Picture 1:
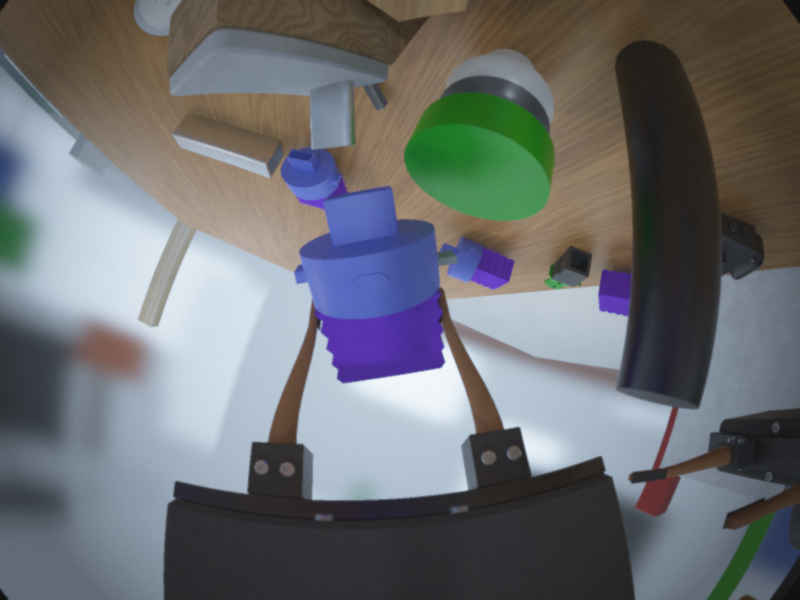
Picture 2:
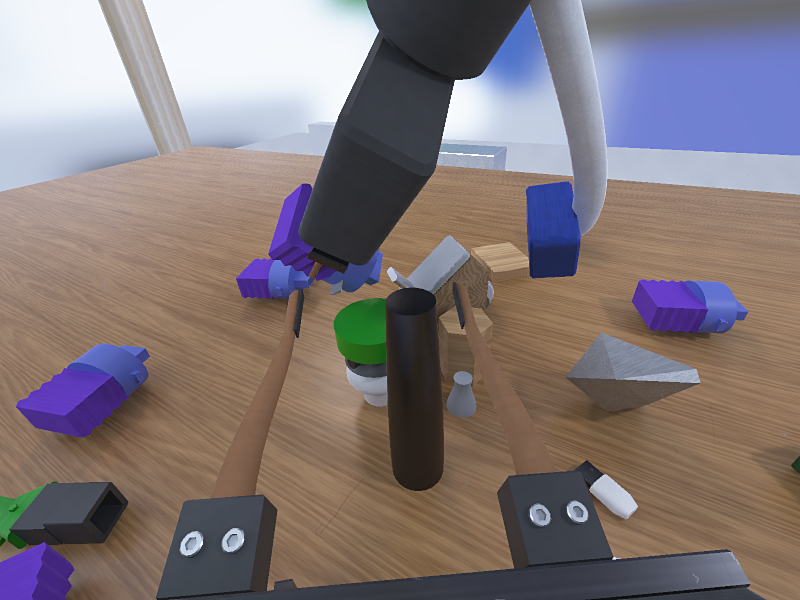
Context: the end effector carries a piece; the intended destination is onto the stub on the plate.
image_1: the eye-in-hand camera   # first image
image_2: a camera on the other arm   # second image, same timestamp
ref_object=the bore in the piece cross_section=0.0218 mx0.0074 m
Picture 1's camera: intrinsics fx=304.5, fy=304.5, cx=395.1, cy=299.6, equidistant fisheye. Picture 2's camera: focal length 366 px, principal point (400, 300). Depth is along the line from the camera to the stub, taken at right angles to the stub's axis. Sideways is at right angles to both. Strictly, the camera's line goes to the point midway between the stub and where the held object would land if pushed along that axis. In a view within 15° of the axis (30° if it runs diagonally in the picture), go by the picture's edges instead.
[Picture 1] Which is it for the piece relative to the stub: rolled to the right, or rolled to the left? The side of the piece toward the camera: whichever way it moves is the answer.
Right

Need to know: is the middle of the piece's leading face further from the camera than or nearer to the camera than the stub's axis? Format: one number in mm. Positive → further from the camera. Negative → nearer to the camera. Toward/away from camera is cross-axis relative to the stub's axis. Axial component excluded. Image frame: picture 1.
-4.1

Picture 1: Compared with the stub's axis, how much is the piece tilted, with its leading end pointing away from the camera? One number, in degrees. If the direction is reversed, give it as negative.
-0.2
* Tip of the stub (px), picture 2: (391, 274)
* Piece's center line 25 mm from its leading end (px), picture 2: (350, 254)
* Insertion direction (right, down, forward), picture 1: [-0.02, -0.89, -0.46]
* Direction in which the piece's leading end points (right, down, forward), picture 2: [0.71, 0.37, 0.60]

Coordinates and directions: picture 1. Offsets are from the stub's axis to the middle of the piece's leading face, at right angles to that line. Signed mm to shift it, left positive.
8.0 mm
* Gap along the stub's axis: 17.2 mm
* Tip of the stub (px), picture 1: (332, 147)

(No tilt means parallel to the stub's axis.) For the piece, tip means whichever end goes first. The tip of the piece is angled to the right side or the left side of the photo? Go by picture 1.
It is angled to the left side.

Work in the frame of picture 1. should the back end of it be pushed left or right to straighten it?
left
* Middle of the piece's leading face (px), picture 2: (376, 269)
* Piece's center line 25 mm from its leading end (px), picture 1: (369, 256)
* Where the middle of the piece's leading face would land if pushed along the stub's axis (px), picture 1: (355, 145)
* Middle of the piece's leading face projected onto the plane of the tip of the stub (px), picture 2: (392, 281)
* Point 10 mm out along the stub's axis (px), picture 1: (334, 173)
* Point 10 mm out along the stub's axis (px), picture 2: (383, 267)
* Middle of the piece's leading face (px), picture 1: (357, 192)
